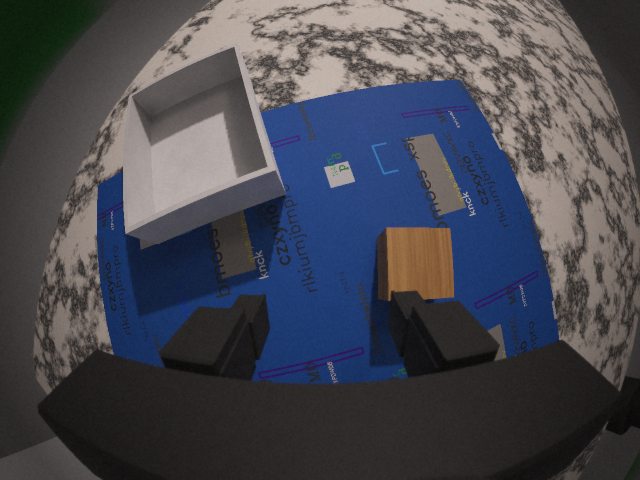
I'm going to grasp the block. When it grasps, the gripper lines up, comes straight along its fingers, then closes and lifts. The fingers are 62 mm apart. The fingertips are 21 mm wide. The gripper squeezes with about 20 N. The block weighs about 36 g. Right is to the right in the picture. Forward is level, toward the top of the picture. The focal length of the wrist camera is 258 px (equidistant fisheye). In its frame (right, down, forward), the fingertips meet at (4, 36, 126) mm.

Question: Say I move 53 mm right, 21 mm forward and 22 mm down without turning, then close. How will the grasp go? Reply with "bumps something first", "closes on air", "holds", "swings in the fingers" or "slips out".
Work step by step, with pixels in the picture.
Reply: Open fingertips: (365, 272) and (458, 267)
Their height above the table: 28 mm
Way in: clear.
The fingers overlap it by 9 mm from their tips.
Width at the pads: 42 mm
Once gripped, the pads press on it head-on.
Weight: about 36 g
Center of mass: (413, 265)
The pads can hold that.
Answer: holds

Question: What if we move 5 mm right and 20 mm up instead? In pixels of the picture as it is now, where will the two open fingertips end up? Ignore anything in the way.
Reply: (268, 316) and (411, 311)
